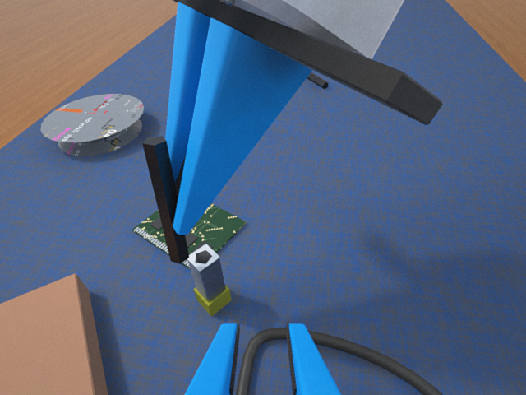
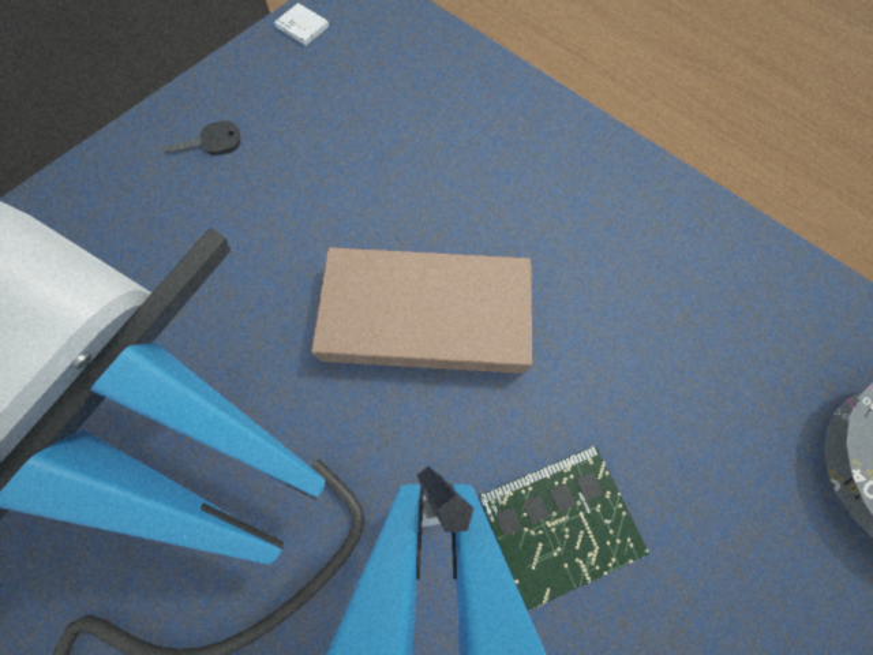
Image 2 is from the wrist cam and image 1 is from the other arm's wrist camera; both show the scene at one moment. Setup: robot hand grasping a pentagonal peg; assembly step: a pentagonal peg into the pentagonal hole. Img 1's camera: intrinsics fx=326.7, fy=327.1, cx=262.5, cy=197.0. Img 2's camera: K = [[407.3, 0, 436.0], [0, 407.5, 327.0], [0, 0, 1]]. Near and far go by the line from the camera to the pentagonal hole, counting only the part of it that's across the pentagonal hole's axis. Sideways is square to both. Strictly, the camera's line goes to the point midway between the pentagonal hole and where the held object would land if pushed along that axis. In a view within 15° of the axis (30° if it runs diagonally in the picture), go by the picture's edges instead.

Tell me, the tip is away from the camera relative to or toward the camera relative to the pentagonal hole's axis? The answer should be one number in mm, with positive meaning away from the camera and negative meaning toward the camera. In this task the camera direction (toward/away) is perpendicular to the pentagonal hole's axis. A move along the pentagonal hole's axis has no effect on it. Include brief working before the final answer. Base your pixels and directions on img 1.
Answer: Tip at (180, 257), pentagonal hole at (203, 257)
Gap along the axis ≈ 9.5 mm
Pushed straight in, it lands at (184, 269)
Its miss has a component of 5.6 px toward the camera
Scale that way ≈ 1.63 px/mm
Offset = 5.6 / 1.63 = 3.4 mm
Answer: -3.4
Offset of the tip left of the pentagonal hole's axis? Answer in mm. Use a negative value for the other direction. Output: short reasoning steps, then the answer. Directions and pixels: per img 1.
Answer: Tip at (180, 257), pentagonal hole at (203, 257)
Gap along the axis ≈ 9.5 mm
Pushed straight in, it lands at (184, 269)
Its miss has a component of 21.6 px left
Scale that way ≈ 2.12 px/mm
Offset = 21.6 / 2.12 = 10.2 mm
Answer: 10.2
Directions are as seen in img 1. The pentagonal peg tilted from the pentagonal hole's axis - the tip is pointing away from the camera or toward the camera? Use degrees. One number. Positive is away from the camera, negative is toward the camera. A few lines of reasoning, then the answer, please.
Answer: Tip at (180, 257)
50 mm back along its center line: (158, 159)
If it were straight, that would be at (150, 171)
The difference has a component of 11.7 px away from the camera
At about 1.56 px/mm, that's 11.7 / 1.56 = 7.5 mm
Its back end leans asin(7.5 / 50) = 9° that way, so its tip points toward the camera
Answer: -9
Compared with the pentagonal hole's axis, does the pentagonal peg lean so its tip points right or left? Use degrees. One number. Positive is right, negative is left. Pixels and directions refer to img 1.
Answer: -4
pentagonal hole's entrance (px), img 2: (432, 507)
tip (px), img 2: (428, 478)
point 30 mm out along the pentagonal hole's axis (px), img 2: (431, 517)
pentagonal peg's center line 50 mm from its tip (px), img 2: (450, 507)
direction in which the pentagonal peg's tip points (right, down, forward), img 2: [-0.13, 0.21, 0.97]
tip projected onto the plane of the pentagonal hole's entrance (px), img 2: (428, 477)
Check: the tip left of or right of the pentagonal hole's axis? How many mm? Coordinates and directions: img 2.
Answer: left, 1.5 mm
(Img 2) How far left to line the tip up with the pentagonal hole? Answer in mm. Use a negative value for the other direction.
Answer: -1.5
